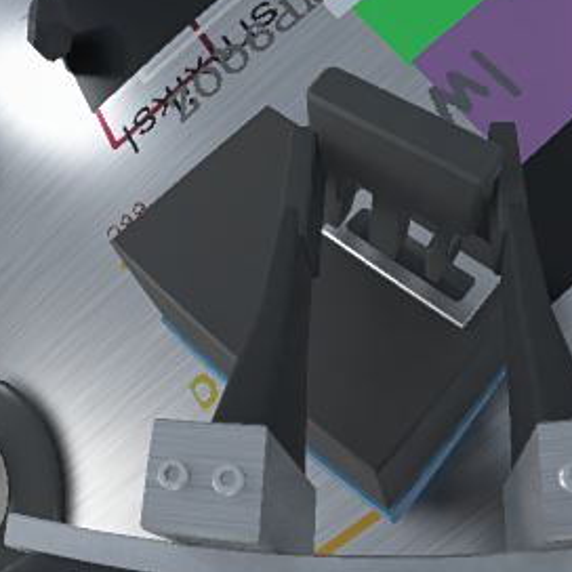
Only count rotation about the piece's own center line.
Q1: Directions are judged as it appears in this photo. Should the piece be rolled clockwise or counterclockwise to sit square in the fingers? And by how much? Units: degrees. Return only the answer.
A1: counterclockwise, 29 deg
